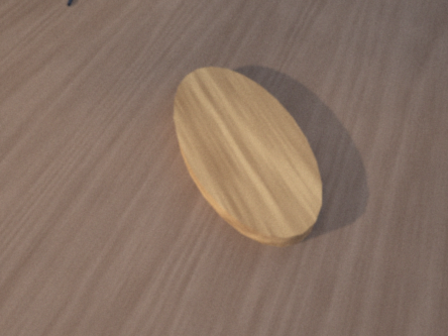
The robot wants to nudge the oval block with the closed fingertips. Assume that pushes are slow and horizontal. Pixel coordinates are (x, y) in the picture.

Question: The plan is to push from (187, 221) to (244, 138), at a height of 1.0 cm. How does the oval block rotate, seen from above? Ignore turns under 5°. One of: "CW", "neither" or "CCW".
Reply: neither
